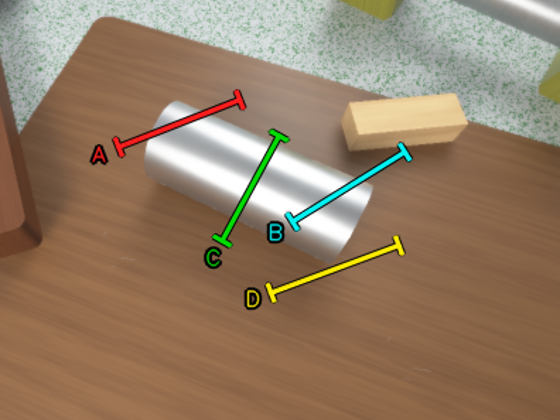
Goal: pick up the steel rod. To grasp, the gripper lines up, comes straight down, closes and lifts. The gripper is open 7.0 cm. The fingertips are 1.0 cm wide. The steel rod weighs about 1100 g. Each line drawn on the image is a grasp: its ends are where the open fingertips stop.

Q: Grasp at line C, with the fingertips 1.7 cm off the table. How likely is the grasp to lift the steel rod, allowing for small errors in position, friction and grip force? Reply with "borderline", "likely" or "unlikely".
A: likely
